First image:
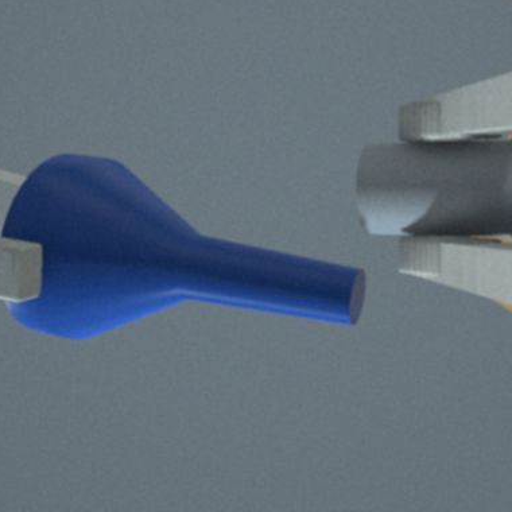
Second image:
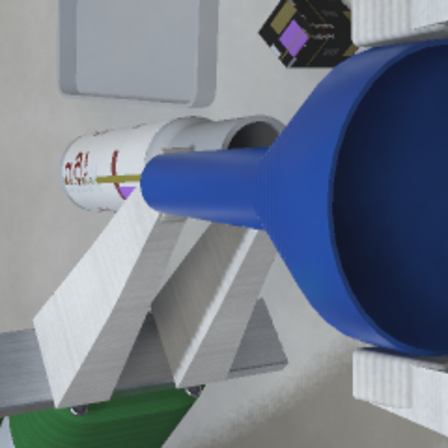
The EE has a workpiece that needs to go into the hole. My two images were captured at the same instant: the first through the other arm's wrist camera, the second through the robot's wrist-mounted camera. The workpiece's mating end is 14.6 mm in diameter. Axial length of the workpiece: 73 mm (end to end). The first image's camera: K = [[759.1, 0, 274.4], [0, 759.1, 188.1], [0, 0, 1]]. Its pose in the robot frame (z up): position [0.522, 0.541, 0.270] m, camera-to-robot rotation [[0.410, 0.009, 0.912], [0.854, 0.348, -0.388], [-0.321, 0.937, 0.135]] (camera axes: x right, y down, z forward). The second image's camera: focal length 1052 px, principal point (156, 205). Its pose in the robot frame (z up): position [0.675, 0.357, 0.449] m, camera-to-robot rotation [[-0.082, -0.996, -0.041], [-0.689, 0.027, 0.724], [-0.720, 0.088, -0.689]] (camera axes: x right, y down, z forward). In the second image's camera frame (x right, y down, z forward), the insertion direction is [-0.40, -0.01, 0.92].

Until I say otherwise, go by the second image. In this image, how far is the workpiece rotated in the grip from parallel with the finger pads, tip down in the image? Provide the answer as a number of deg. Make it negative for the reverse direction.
-2
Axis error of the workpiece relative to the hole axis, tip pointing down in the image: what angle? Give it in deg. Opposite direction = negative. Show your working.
Tip at (166, 183)
50 mm back along its center line: (335, 192)
If it were straight, that would be at (300, 178)
The difference has a component of 16.2 px down in the image
At about 6.58 px/mm, that's 16.2 / 6.58 = 2.5 mm
Its back end leans asin(2.5 / 50) = 3° that way, so its tip points up in the image
So: -3
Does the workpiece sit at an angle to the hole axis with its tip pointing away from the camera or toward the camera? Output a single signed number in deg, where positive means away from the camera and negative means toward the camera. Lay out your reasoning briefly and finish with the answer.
Tip at (166, 183)
50 mm back along its center line: (335, 192)
If it were straight, that would be at (300, 178)
The difference has a component of 36.3 px away from the camera
At about 5.64 px/mm, that's 36.3 / 5.64 = 6.4 mm
Its back end leans asin(6.4 / 50) = 7° that way, so its tip points toward the camera
So: -7
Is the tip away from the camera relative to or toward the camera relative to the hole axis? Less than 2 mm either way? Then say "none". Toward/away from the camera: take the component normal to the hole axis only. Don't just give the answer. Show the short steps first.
The second image: tip at (166, 183), hole at (260, 160)
The first image: tip at (357, 297), hole at (370, 188)
Let g be the gap along the axis, d the offset away from the second image's camera, and s the offset downward in the second image
s ≈ 3.5 mm
In the second image it looks -18.6 mm out along the axis: 0.49 g + 0.87 d - 0.01 s = -18.6
In the first image it looks 2.5 mm out along the axis: 0.96 g + 0.01 d + 0.29 s = 2.5
Solving: g = 1.8 mm, d = -22.3 mm
So: toward
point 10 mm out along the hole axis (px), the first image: (324, 188)
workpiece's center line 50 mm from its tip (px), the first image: (146, 258)
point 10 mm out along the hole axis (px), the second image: (285, 159)
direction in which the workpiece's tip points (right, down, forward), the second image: [-0.51, -0.05, 0.86]
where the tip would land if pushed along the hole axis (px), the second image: (162, 183)
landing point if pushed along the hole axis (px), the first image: (365, 297)
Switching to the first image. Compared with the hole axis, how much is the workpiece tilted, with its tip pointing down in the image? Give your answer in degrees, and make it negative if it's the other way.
7
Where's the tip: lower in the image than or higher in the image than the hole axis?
lower
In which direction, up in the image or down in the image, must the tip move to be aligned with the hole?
up
